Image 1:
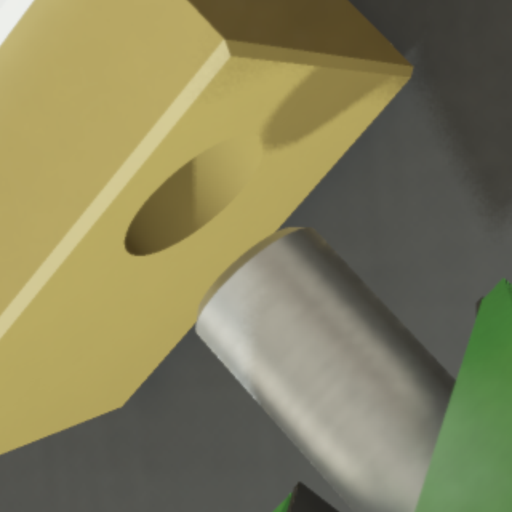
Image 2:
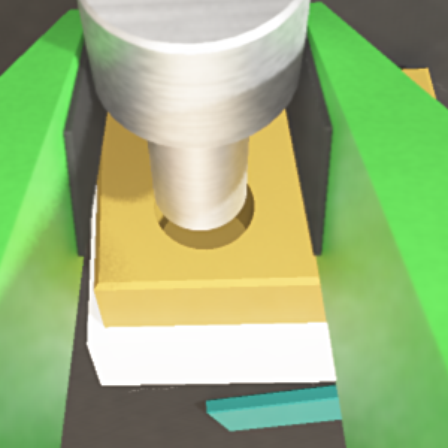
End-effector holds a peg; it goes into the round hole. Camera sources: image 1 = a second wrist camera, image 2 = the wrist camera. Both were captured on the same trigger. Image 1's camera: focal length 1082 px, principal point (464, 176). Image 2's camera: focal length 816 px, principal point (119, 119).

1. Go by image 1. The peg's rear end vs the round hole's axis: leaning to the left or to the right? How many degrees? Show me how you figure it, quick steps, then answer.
Leading end at (249, 272)
20 mm back along its center line: (397, 435)
If it were straight, that would be at (396, 436)
The difference has a component of 1.6 px to the right
At about 11.65 px/mm, that's 1.6 / 11.65 = 0.1 mm
Its rear end leans asin(0.1 / 20) = 0° that way
Final answer: 0°
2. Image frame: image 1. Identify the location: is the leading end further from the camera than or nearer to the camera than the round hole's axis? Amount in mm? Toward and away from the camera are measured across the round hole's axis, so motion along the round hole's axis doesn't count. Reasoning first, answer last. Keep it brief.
Image 1: leading end at (249, 272), round hole at (196, 196)
Image 2: leading end at (200, 192), round hole at (203, 204)
Let g be the gap along the axis, d the offset away from image 1's camera, and s the offset to the right in image 1
s ≈ -1.1 mm
In image 1 it looks 8.4 mm out along the axis: 0.94 g + 0.34 d = 8.4
In image 2 it looks 1.7 mm out along the axis: 0.49 g + 0.79 d + 0.36 s = 1.7
Solving: g = 10.3 mm, d = -3.7 mm
Final answer: Nearer, 3.7 mm
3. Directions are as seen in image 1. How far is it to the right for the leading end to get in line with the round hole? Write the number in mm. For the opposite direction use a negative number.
1.1
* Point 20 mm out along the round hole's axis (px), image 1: (332, 347)
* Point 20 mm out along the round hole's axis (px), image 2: (202, 136)
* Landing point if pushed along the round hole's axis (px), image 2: (200, 224)
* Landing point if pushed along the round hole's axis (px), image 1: (178, 193)
